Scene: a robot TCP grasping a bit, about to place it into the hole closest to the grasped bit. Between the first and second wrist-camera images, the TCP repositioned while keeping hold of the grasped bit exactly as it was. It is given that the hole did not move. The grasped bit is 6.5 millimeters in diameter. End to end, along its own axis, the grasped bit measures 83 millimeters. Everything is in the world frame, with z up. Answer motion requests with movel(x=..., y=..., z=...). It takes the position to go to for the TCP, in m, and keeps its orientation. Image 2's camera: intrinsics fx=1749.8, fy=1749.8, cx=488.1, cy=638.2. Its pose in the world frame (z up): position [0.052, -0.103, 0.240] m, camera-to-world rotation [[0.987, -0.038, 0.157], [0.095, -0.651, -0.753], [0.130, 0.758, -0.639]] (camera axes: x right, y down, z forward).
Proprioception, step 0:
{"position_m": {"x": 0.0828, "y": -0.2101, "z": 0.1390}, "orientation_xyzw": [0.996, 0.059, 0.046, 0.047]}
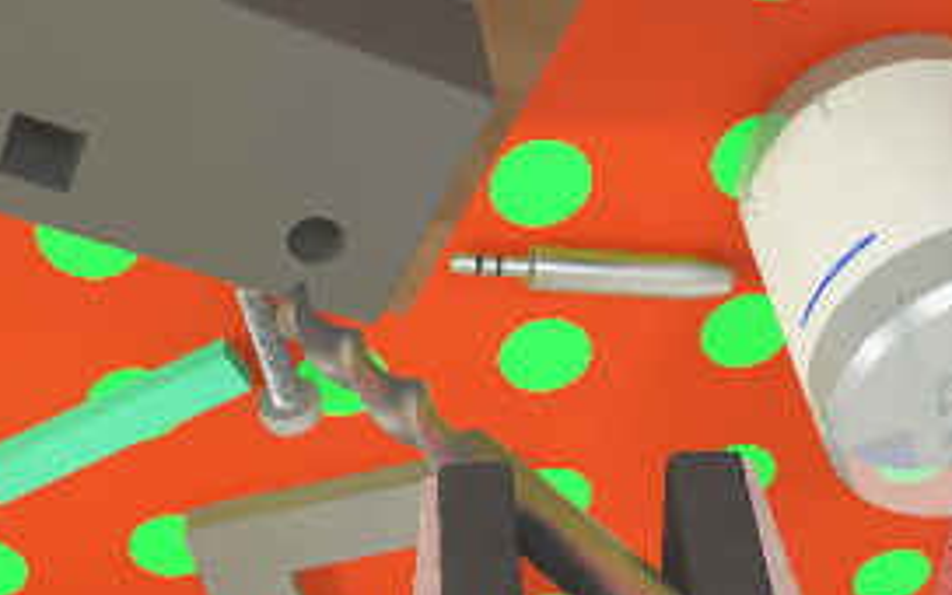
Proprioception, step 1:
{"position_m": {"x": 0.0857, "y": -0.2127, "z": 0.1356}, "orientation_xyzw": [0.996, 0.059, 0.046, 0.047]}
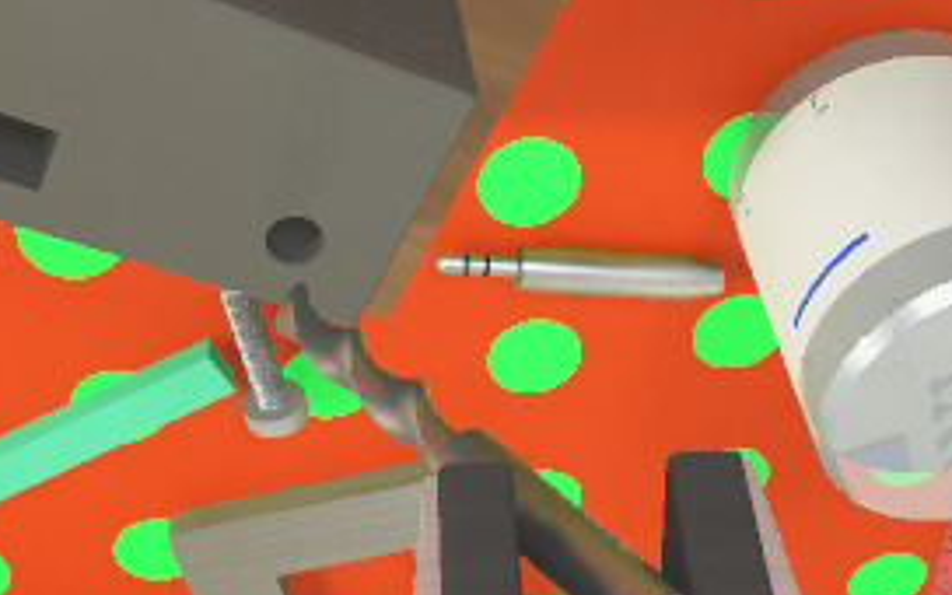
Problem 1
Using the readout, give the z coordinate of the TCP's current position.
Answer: 0.1356
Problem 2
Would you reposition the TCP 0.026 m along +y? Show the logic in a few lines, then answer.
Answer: Now at {"x": 0.0857, "y": -0.2127, "z": 0.1356}
Move by {"x": 0.0000, "y": 0.0260, "z": 0.0000}
x: 0.0857 + 0.0000 = 0.0857
y: -0.2127 + 0.0260 = -0.1867
z: 0.1356 + 0.0000 = 0.1356
So: movel(x=0.0857, y=-0.1867, z=0.1356)
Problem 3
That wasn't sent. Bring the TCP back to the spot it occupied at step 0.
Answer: movel(x=0.0828, y=-0.2101, z=0.1390)
